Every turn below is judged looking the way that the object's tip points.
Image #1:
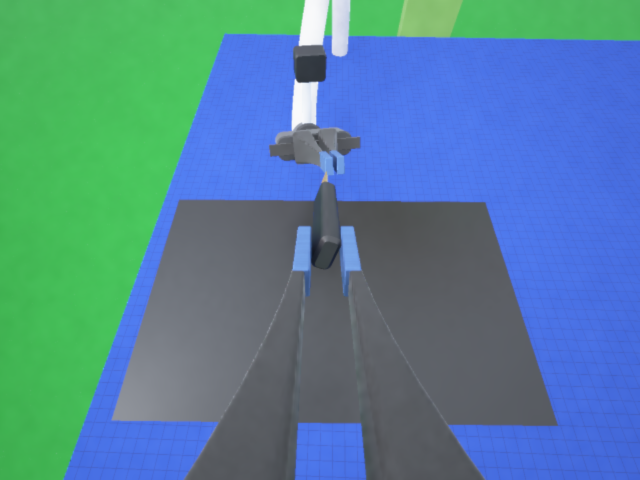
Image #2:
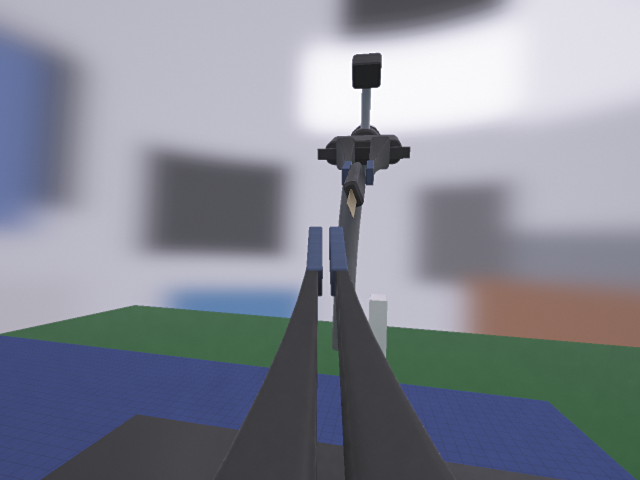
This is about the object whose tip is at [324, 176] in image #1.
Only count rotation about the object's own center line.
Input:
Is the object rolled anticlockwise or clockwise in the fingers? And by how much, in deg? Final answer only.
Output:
clockwise, 21°

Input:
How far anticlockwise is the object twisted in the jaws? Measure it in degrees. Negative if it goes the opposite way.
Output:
-21
